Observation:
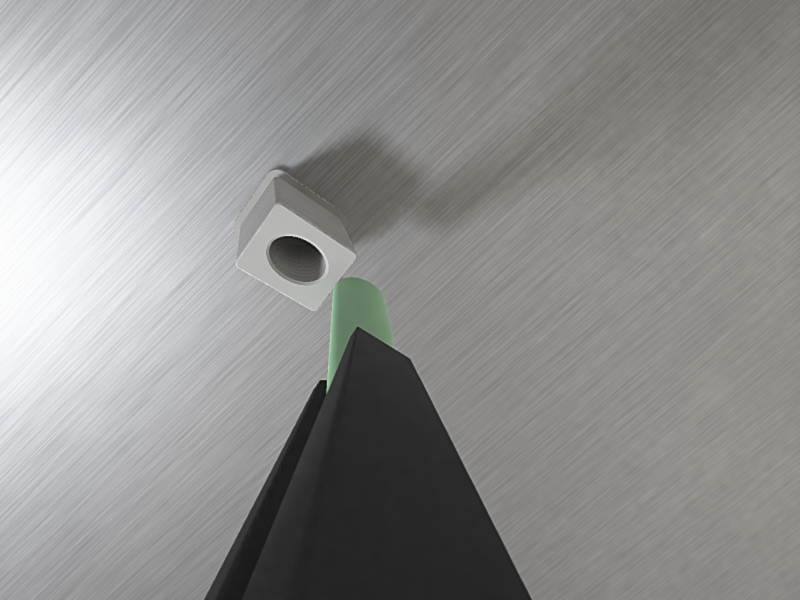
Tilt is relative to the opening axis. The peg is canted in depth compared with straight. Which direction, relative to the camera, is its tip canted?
Away from the camera

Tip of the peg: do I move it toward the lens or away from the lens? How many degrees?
Toward the lens, 5.6°

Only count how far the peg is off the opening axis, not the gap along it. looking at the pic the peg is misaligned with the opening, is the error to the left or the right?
to the right

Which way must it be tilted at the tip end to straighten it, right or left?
left

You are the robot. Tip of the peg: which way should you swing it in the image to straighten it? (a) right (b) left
b

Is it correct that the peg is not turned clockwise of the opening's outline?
Yes

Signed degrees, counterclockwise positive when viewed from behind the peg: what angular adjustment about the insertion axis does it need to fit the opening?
-3.7

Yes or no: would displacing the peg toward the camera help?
Yes

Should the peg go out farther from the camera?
No

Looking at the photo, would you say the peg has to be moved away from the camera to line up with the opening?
No
